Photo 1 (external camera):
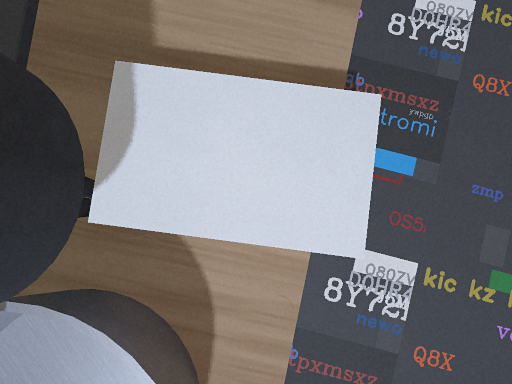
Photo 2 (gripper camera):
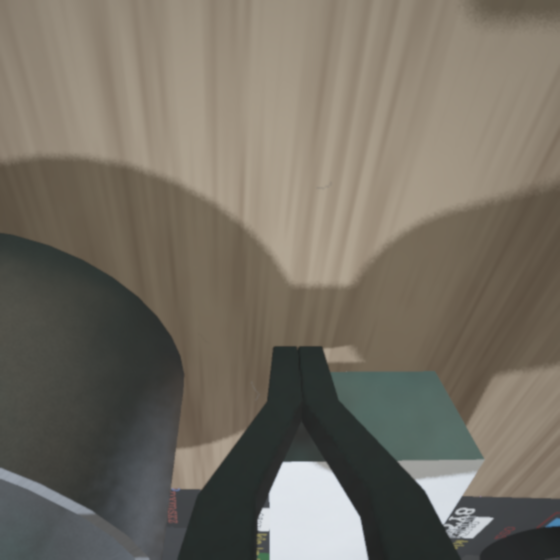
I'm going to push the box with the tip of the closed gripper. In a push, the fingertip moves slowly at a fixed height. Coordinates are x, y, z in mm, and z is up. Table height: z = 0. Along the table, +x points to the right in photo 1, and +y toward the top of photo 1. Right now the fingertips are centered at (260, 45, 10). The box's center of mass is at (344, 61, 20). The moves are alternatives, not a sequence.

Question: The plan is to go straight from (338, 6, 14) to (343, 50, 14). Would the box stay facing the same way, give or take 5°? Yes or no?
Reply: Yes

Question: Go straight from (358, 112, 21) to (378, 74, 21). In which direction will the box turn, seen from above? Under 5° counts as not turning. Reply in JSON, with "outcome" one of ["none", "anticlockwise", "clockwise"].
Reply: {"outcome": "clockwise"}

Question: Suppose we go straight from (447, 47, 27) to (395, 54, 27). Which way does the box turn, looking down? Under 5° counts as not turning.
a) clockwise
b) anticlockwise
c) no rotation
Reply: c

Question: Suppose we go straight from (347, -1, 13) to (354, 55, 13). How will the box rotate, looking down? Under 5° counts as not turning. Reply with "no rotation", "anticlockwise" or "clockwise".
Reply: anticlockwise

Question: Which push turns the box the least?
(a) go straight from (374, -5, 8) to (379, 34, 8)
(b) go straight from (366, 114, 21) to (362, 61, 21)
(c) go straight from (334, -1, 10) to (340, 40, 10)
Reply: (c)

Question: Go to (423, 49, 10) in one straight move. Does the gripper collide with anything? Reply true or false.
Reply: true

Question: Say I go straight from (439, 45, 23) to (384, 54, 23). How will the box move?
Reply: It slides along with almost no turn.

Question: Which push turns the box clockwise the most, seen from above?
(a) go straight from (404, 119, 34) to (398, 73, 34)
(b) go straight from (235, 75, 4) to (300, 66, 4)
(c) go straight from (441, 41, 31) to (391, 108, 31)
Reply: (a)
